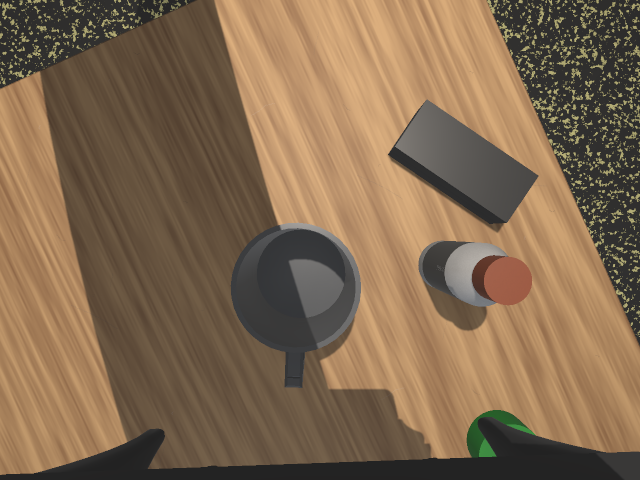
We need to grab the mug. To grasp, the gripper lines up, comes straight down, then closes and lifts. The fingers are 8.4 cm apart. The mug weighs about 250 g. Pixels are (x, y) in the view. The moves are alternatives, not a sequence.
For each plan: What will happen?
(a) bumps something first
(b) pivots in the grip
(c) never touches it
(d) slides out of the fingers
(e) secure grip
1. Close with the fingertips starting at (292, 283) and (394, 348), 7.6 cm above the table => e
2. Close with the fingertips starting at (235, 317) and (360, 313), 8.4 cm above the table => e
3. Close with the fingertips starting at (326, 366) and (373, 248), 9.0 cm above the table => d
